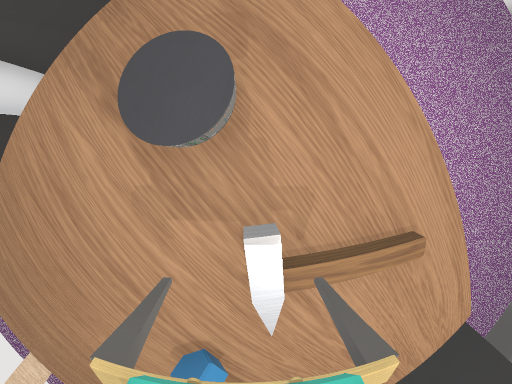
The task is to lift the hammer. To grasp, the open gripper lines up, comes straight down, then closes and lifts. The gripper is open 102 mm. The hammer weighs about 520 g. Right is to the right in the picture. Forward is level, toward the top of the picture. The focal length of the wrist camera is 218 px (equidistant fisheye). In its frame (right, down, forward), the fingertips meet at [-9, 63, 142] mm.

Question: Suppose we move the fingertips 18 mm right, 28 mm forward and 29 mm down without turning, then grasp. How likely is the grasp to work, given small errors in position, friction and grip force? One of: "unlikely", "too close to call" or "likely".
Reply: too close to call
